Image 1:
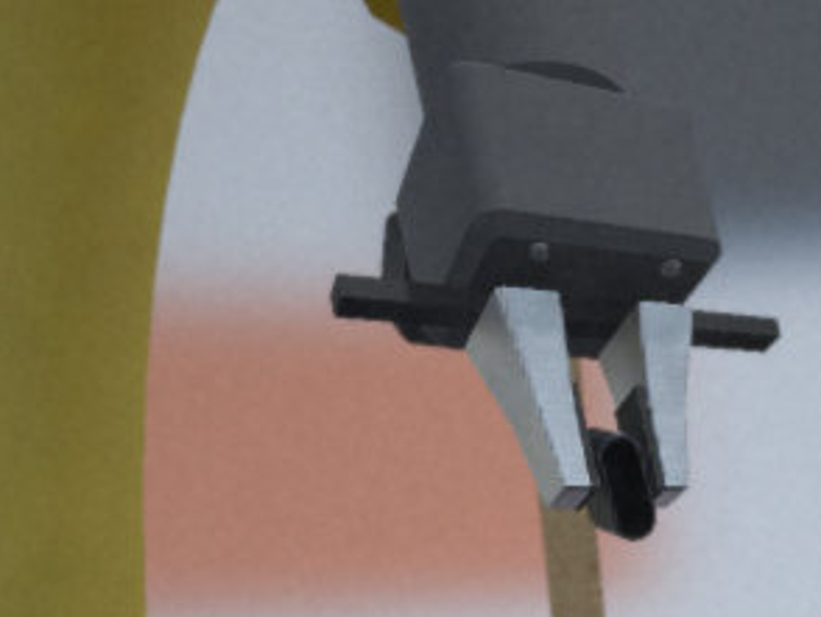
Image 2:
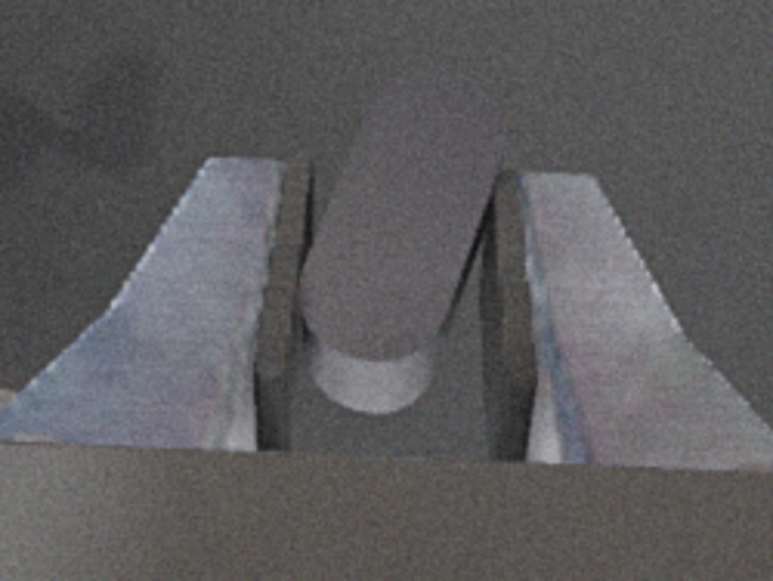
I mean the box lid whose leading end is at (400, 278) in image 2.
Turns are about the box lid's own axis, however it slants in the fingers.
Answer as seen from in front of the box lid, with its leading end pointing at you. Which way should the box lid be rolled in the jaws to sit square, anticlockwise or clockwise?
Clockwise
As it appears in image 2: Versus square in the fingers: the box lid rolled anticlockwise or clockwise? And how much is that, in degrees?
Clockwise, 17°
